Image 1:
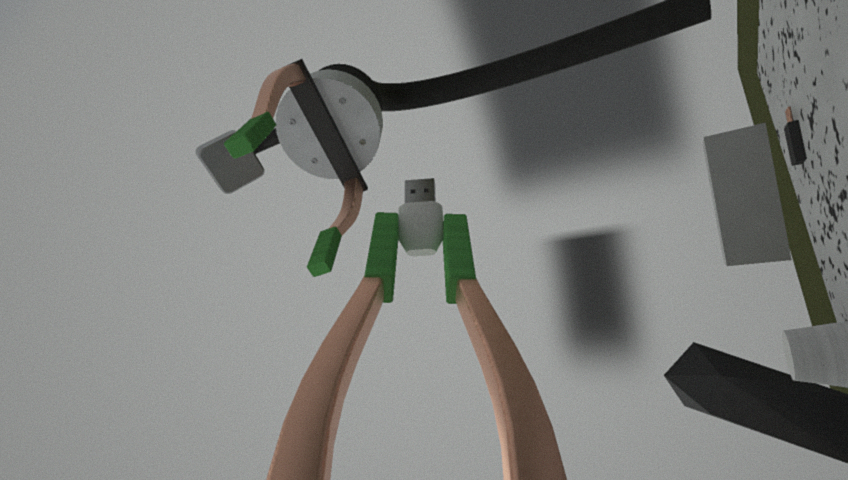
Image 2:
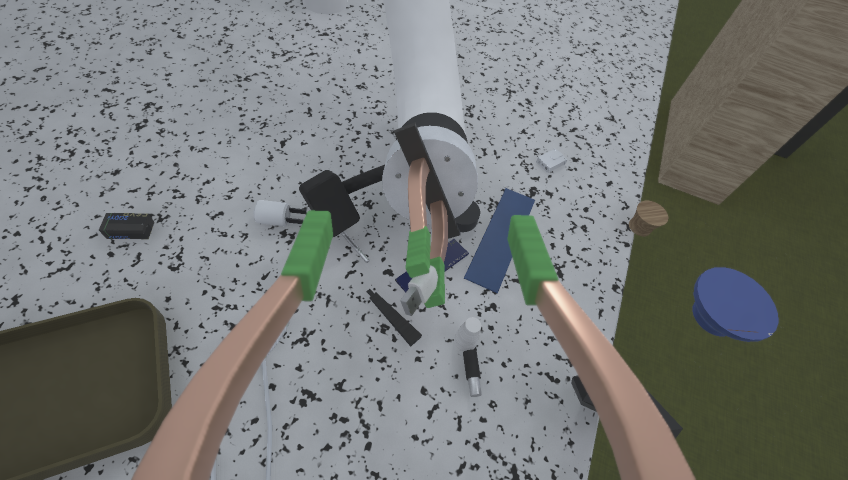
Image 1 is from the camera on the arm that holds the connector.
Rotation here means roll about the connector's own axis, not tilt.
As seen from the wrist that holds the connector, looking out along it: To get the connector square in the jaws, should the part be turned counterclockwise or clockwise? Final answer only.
Clockwise
